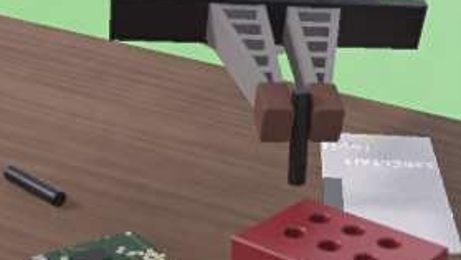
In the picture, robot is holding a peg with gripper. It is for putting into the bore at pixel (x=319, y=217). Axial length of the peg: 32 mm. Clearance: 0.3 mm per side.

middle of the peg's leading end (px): [296, 182]
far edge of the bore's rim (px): [319, 213]
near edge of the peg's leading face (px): [296, 186]
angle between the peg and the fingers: 74 degrees
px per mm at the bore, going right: 3.3
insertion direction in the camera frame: [-0.07, 0.94, 0.32]

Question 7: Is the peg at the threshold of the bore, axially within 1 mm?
yes
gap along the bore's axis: 0.2 mm
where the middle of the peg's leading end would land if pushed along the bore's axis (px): [296, 183]

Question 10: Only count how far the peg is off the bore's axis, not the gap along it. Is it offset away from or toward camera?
Away

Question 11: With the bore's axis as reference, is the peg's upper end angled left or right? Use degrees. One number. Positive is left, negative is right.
0
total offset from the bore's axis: 25.8 mm
